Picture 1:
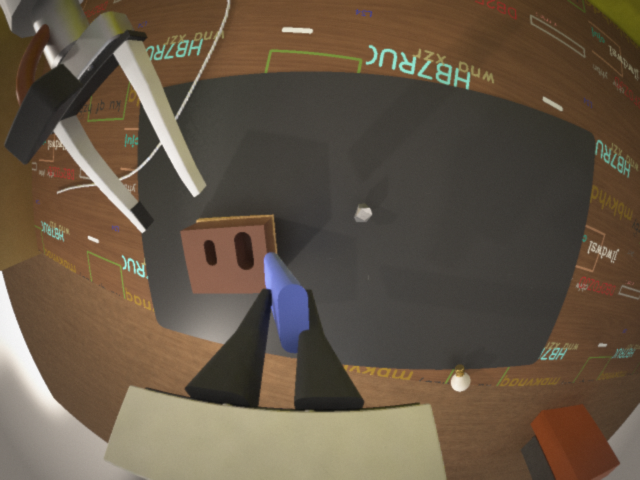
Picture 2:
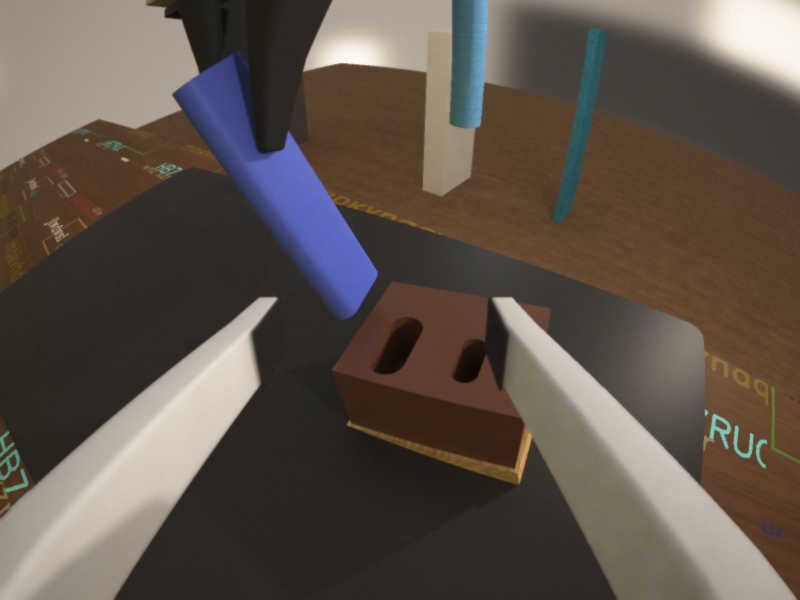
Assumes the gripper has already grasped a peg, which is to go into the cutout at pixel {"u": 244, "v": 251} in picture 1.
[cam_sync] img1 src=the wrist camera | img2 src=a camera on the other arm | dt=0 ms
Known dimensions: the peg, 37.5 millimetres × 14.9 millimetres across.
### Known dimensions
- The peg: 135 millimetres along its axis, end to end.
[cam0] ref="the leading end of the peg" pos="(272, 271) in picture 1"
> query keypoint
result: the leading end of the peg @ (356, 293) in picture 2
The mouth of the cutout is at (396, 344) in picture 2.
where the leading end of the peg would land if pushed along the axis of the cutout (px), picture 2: (360, 311)
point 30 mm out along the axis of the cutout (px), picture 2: (388, 297)
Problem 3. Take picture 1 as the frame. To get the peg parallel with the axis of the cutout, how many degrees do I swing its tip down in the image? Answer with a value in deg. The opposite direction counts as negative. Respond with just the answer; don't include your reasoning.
-10.8
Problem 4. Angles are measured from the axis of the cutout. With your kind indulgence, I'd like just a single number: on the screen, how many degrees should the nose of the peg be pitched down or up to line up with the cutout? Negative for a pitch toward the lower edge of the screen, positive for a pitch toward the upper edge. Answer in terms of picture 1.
+10.8°
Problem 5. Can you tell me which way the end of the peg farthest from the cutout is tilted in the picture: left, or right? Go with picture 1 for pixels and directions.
Right
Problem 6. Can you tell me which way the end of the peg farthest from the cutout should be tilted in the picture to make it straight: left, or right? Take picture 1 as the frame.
Left
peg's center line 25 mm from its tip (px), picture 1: (274, 276)
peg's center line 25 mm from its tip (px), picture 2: (333, 260)
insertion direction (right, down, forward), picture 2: [0.11, 0.77, 0.63]
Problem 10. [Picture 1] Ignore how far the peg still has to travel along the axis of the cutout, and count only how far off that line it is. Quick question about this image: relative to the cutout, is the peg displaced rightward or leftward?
It's displaced rightward.
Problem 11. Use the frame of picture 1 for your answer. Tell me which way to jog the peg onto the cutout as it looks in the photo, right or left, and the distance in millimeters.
Left, 30.7 millimeters
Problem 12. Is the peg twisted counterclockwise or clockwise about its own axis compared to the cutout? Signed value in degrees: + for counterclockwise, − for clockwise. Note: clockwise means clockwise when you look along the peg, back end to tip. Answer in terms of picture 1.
-3.1
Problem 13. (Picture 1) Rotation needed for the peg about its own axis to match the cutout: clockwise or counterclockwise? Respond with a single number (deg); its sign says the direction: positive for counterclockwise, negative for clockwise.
3.1
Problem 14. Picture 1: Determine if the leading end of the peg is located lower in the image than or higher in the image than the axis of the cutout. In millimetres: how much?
16.1 mm lower
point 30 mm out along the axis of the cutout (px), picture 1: (235, 261)
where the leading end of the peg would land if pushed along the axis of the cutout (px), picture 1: (274, 266)
